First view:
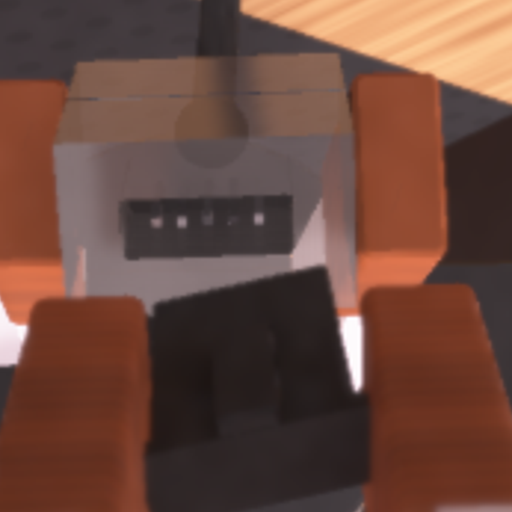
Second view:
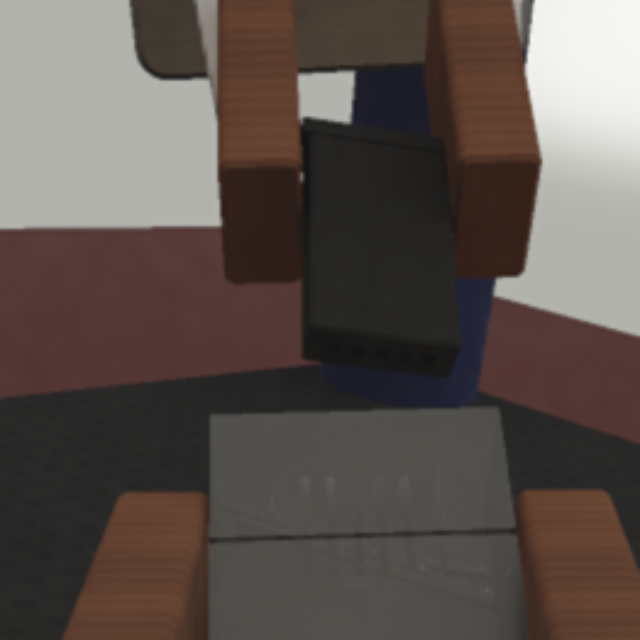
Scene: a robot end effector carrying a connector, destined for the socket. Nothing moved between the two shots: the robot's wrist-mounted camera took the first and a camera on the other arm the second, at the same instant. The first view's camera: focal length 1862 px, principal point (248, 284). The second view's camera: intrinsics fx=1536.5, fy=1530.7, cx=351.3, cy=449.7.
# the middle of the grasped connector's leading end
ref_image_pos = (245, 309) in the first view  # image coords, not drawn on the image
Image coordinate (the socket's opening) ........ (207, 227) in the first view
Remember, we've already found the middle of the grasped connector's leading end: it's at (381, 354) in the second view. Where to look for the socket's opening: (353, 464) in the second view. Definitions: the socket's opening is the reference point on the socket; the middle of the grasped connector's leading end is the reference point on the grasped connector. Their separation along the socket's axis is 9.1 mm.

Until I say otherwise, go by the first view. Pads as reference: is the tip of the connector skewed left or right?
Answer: Left
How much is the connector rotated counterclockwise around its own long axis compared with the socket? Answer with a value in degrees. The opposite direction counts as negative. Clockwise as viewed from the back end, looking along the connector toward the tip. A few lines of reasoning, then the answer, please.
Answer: Across its tip, its midline runs from (158, 329) to (332, 290)
Matched to the socket, that would run from (156, 314) to (334, 305)
So it's rolled about 11° counterclockwise
So: 11
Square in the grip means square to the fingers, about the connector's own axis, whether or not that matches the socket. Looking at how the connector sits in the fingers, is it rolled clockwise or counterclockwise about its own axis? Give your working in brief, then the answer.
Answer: Across its tip, its midline runs from (158, 329) to (332, 290)
Square in the fingers, that would run from (156, 314) to (334, 305)
So it's rolled about 11° counterclockwise
So: Counterclockwise
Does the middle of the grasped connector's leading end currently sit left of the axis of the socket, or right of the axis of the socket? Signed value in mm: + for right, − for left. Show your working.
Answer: Tip at (245, 309), socket at (207, 227)
Gap along the axis ≈ 9.1 mm
Pushed straight in, it lands at (245, 264)
Its miss has a component of 37.9 px right
Scale that way ≈ 12.98 px/mm
Offset = 37.9 / 12.98 = 2.9 mm
So: 2.9
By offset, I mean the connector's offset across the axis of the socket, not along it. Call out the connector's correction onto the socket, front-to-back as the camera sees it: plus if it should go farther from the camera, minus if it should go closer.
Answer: -3.0 mm
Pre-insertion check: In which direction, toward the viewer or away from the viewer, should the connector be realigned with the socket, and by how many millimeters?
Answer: Toward the viewer, 3.0 mm
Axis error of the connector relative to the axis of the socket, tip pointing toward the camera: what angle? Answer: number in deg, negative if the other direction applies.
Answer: -2
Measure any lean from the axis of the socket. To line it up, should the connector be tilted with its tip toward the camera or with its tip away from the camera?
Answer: Tilt it 2° with its tip toward the camera.
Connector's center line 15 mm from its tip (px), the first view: (253, 392)
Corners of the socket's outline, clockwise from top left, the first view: (118, 200), (294, 194), (295, 254), (122, 260)
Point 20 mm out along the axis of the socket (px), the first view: (203, 331)
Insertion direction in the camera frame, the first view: [-0.01, -0.38, 0.93]
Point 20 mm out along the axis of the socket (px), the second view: (342, 285)
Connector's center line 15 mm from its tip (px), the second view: (376, 230)
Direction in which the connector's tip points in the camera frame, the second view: [0.02, 0.78, -0.62]
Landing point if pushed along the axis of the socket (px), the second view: (388, 440)
